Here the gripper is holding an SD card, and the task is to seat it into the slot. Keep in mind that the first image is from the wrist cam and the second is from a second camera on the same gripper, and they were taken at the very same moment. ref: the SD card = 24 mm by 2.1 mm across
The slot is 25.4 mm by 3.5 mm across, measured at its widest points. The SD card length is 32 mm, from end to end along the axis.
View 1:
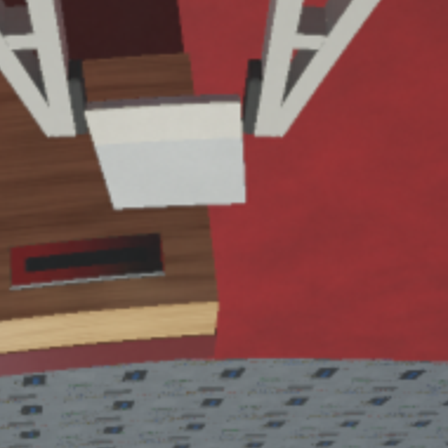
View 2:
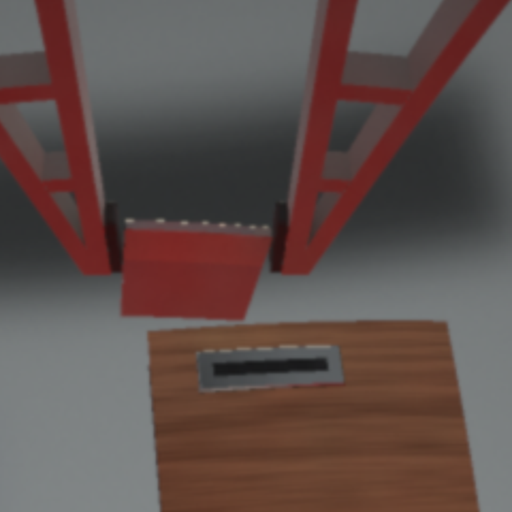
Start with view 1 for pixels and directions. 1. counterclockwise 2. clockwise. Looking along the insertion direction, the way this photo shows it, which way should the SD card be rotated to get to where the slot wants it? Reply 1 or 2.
1
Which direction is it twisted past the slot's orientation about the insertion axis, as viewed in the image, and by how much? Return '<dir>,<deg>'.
clockwise,5
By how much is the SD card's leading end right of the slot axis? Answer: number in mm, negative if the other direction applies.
19
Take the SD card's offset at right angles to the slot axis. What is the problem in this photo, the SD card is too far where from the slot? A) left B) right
B
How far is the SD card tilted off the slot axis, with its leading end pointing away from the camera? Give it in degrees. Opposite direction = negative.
-2
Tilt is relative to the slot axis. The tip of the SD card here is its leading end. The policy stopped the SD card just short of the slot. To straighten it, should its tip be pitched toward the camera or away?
Its tip should be pitched away from the camera.
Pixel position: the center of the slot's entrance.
(85, 258)
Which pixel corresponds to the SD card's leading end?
(179, 200)
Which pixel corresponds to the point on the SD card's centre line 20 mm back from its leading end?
(169, 142)
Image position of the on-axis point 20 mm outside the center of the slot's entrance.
(77, 214)
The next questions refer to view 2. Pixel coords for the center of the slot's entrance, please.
(271, 366)
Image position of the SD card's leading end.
(182, 314)
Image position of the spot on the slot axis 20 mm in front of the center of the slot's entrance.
(278, 323)
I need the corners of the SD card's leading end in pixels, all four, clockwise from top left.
(120, 307), (243, 312), (243, 322), (120, 316)
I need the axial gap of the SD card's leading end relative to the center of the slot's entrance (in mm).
24
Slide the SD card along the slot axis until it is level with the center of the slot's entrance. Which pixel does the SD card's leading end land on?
(183, 367)
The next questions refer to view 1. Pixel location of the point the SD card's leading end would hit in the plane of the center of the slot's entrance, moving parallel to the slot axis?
(178, 255)
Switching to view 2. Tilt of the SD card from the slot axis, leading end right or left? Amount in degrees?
6 degrees left
